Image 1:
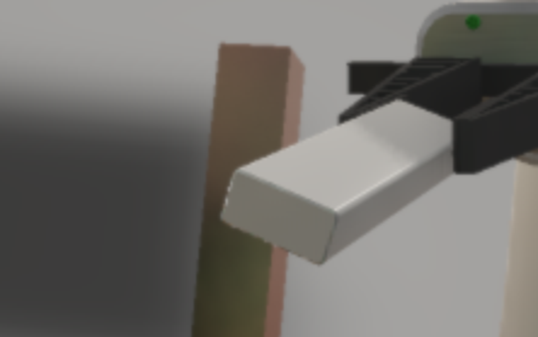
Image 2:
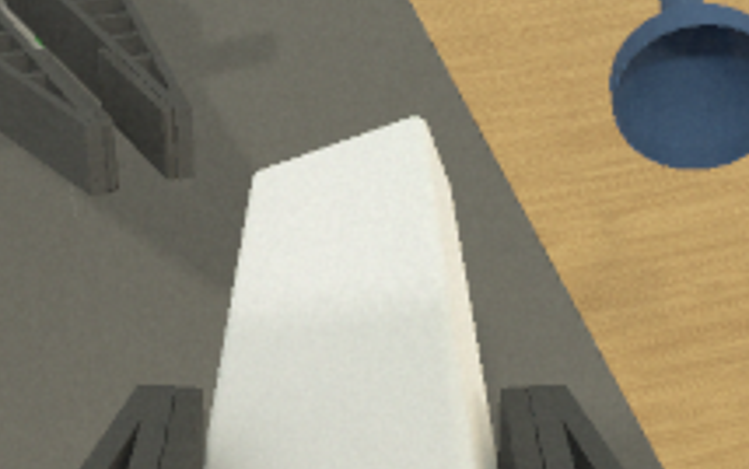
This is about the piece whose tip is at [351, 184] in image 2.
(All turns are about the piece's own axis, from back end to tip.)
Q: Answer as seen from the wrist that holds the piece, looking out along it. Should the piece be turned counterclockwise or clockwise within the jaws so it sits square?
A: clockwise
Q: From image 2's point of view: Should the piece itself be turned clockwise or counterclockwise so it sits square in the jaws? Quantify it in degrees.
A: clockwise, 20 degrees
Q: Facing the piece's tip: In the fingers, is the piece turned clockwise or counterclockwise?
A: clockwise
